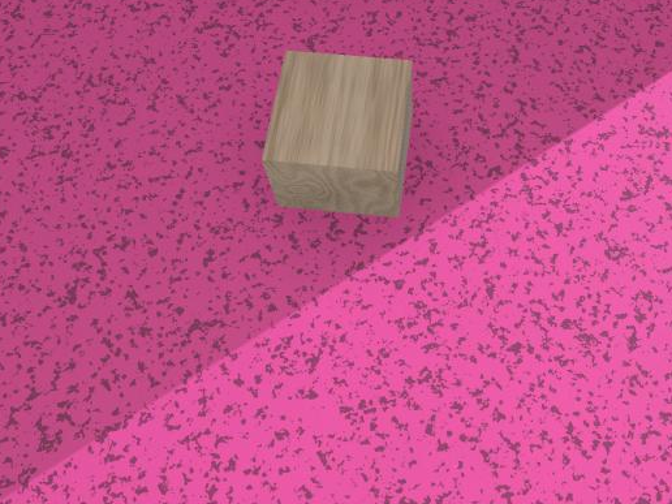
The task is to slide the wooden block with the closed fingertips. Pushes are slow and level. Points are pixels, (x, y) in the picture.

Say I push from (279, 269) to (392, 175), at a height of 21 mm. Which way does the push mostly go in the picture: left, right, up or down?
right

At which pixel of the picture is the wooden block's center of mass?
(343, 135)

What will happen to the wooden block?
It slides, and turns counterclockwise by about 25° (seen from above).
